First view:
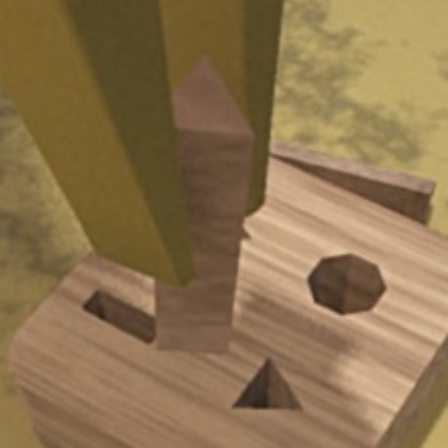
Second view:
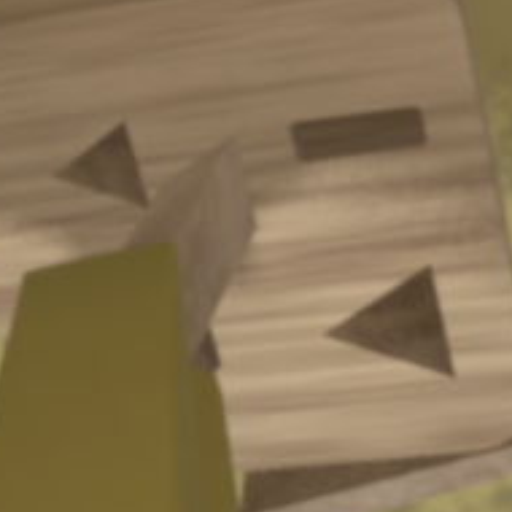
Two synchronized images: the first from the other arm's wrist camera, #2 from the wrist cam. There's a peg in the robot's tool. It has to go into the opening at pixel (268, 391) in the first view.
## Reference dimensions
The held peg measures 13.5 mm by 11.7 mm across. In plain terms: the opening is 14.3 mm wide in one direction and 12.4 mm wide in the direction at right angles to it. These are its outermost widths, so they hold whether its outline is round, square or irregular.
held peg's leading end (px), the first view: (193, 333)
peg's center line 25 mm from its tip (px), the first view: (196, 266)
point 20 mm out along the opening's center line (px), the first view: (270, 328)
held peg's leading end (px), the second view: (218, 181)
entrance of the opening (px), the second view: (108, 169)
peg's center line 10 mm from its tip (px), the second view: (196, 220)
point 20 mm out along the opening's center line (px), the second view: (83, 259)
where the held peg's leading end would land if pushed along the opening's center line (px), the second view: (223, 148)
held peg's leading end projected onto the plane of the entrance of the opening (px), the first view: (195, 357)

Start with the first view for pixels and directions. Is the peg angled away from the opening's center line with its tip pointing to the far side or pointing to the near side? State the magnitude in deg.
11° to the far side

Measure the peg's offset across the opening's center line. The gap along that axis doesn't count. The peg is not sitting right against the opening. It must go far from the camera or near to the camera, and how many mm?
Near to the camera, by 8.6 mm.

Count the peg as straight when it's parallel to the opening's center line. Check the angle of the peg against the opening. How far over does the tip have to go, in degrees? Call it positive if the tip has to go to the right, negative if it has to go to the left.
+4°

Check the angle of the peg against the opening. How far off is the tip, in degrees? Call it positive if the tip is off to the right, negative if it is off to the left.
-4°

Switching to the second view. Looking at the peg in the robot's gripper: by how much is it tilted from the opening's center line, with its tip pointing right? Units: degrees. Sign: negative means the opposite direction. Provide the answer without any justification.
11

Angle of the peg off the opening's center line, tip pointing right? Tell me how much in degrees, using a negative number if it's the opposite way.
11
